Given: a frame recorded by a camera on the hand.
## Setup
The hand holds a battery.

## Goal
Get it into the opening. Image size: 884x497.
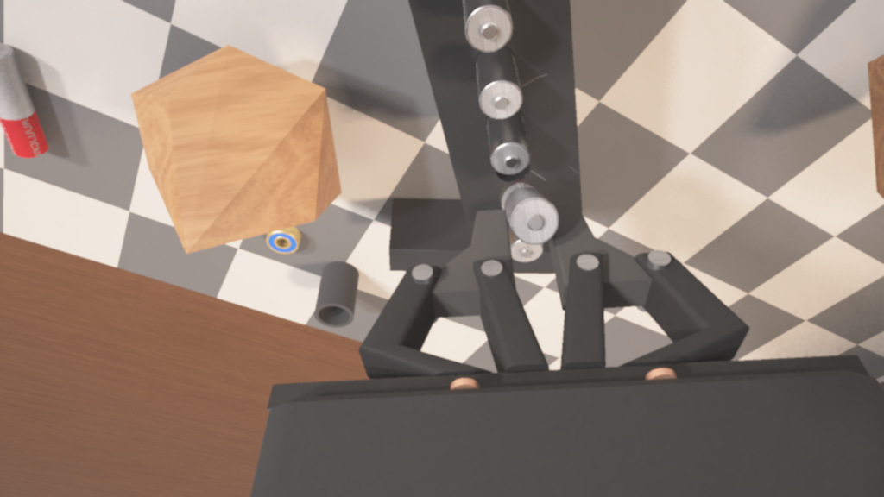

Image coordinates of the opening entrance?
(512, 168)
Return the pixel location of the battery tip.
(517, 197)
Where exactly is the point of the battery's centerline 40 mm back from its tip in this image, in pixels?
(532, 218)
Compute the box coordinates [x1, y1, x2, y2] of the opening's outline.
[495, 154, 530, 182]
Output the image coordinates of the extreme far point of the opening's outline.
(514, 181)
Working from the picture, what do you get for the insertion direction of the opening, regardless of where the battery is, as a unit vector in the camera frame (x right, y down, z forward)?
[-0.01, -0.72, 0.69]
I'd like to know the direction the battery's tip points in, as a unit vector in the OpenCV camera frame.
[0.05, -0.22, 0.97]
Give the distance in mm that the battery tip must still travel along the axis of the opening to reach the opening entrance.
14.1 mm
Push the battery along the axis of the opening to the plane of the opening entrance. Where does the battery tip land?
(513, 168)
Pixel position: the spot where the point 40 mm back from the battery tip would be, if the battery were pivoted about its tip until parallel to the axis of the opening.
(534, 304)
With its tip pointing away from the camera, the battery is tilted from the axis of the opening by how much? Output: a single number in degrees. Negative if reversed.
+34
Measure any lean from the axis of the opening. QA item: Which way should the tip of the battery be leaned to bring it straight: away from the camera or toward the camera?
The tip should be leaned 34° toward the camera.
